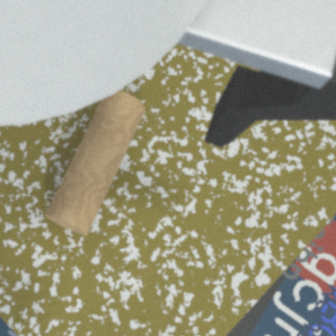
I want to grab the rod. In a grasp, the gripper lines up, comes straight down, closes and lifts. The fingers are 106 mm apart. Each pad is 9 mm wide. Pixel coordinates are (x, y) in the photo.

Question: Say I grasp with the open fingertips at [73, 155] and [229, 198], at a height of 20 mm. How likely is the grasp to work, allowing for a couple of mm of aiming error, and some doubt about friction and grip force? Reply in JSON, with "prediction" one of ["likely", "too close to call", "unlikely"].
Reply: {"prediction": "too close to call"}
